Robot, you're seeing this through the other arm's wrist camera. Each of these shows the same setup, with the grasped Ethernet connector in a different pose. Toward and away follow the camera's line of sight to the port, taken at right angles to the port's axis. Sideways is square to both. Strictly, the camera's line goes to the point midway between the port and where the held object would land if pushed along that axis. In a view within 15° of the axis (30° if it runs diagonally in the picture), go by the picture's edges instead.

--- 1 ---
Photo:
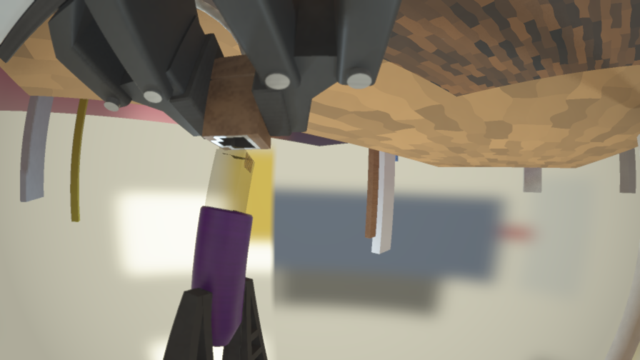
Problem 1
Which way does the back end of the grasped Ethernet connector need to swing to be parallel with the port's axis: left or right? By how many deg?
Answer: Right, 8.9 deg
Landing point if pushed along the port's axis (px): [239, 141]
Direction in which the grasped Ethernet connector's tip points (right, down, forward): [0.12, -0.97, 0.21]
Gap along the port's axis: 3 mm

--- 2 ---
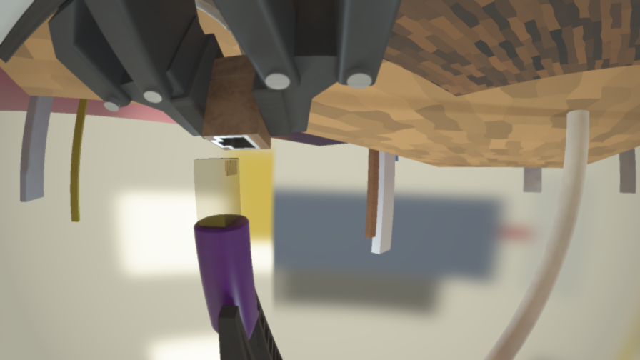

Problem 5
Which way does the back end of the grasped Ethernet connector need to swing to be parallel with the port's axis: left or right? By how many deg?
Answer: Left, 4.2 deg
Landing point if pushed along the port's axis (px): [220, 134]
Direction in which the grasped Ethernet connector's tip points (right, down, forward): [0.00, -1.00, -0.09]
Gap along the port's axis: 6 mm

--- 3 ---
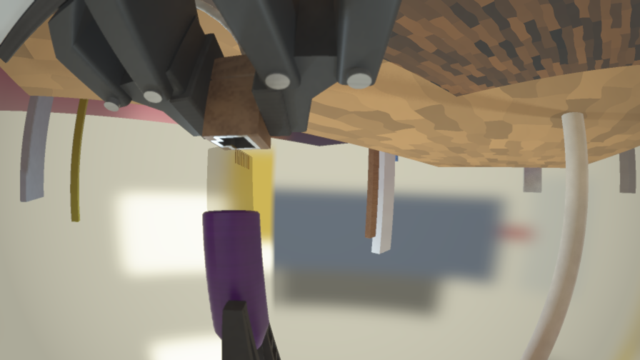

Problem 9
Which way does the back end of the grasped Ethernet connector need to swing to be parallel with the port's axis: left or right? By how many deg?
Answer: Left, 2.3 deg
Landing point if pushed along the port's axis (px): [232, 139]
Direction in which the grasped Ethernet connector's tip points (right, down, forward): [-0.07, -0.98, 0.17]
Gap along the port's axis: 3 mm

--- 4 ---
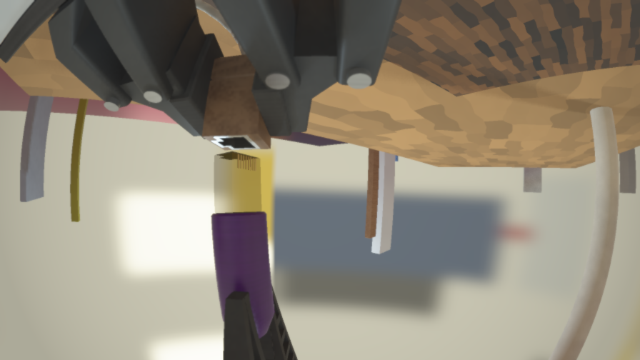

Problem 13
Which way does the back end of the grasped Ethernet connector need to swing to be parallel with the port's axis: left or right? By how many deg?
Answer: Left, 2.9 deg
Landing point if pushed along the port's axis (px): [238, 143]
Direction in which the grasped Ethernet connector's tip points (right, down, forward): [-0.05, -0.99, 0.10]
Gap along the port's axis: 4 mm

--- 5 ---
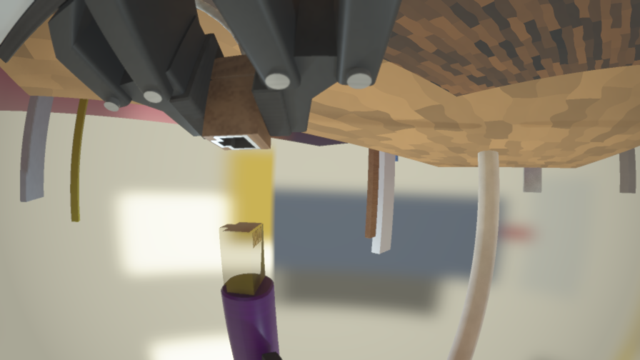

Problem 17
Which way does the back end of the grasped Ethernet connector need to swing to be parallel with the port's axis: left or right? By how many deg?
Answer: Left, 1.9 deg
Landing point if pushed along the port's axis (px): [246, 136]
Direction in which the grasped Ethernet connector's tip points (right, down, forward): [0.01, -1.00, -0.01]
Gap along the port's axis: 22 mm

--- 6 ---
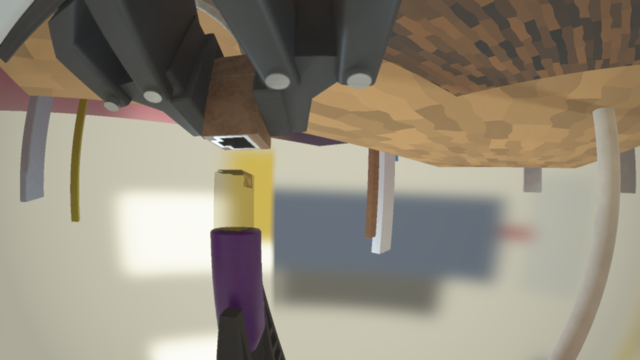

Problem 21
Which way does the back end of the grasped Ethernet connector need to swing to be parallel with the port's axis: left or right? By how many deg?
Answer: 0.0 deg
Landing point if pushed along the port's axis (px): [238, 143]
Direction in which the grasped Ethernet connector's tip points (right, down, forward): [0.00, -0.99, 0.11]
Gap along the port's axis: 8 mm

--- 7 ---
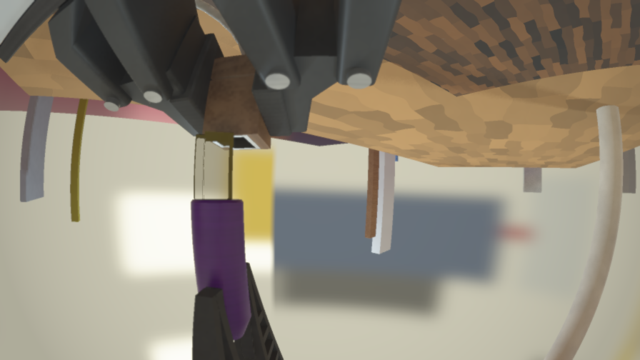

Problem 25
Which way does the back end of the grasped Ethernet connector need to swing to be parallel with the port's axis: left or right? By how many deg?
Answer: Left, 1.8 deg
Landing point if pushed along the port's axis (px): [218, 135]
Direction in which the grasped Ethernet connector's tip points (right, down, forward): [-0.01, -1.00, 0.06]
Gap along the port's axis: 0 mm

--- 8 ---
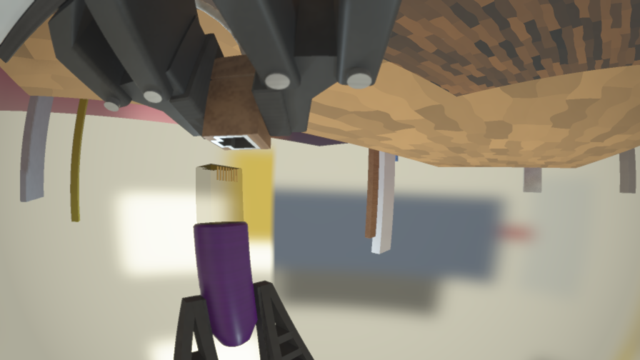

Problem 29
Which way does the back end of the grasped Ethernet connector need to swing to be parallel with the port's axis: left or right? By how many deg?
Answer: Left, 2.9 deg
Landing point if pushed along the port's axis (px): [221, 143]
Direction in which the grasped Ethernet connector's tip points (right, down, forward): [-0.05, -0.99, 0.10]
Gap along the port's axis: 7 mm
